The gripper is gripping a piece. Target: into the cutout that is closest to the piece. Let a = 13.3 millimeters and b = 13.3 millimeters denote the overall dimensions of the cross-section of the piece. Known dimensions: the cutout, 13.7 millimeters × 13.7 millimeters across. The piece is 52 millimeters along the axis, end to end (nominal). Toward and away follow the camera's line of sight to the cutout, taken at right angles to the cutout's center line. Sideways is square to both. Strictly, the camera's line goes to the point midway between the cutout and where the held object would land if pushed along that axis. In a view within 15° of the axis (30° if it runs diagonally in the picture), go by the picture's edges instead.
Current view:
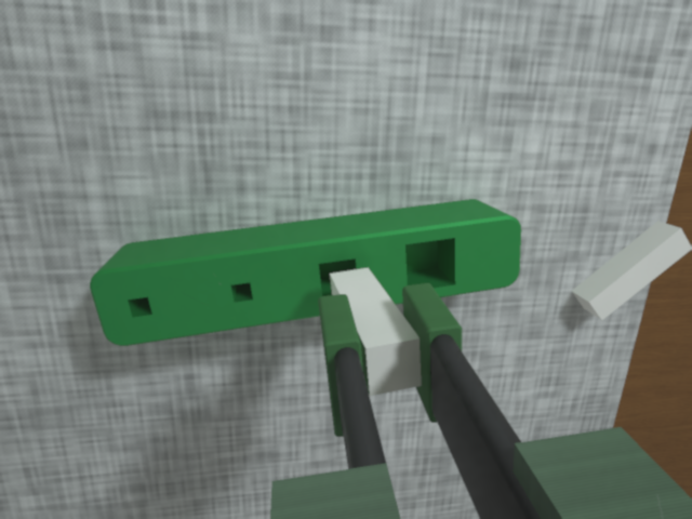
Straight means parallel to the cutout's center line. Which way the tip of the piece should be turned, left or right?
It should be turned to the right.
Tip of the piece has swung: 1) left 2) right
1
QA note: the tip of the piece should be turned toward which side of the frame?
Right
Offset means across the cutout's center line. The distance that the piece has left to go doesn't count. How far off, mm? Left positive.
-2.5 mm
